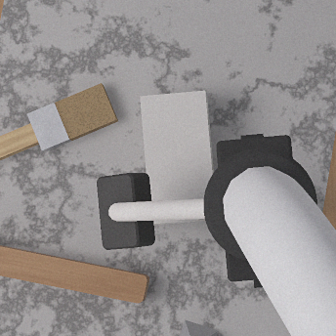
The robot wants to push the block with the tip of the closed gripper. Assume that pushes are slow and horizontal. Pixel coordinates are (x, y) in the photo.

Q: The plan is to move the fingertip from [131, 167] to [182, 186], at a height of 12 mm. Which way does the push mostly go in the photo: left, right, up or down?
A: right

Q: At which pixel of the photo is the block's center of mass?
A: [179, 159]

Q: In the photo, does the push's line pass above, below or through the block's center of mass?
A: Below it

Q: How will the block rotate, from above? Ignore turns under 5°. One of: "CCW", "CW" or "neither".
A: CCW
